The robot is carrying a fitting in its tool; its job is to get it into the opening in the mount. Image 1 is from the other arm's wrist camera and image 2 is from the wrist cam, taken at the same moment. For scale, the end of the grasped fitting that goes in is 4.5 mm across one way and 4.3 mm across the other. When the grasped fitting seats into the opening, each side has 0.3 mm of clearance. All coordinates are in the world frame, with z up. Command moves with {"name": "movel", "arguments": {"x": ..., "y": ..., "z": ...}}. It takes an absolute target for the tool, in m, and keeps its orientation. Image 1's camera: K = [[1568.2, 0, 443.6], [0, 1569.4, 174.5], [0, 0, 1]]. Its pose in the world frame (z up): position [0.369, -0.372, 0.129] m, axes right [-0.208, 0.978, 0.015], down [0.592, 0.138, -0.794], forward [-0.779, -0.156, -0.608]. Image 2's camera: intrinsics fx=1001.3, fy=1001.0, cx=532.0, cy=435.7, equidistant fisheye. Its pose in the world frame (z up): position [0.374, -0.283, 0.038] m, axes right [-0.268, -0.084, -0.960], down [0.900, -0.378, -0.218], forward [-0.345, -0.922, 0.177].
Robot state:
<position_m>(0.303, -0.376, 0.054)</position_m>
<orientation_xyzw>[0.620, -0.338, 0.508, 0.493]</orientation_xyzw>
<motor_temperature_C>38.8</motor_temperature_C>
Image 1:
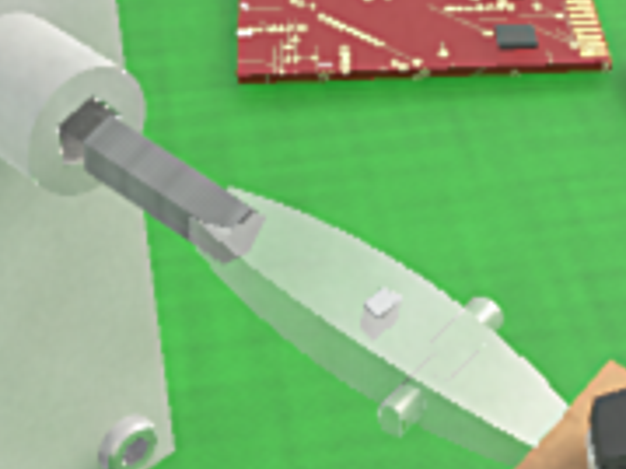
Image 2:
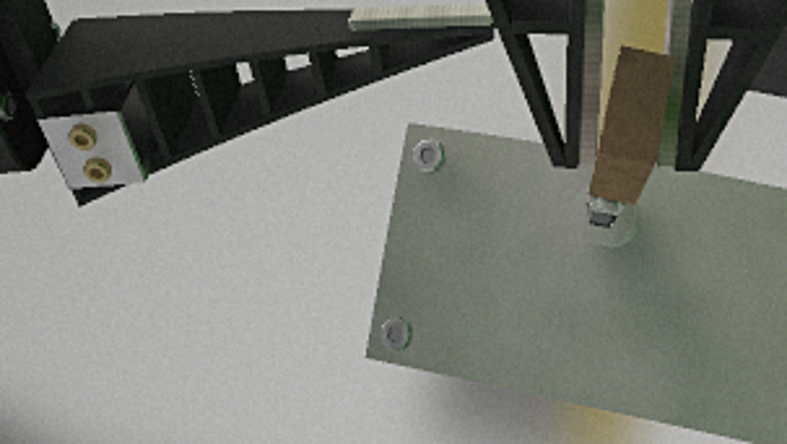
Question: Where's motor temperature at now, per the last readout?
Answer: 38.8 C
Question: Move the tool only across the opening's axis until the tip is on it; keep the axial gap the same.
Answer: {"name": "movel", "arguments": {"x": 0.303, "y": -0.376, "z": 0.054}}
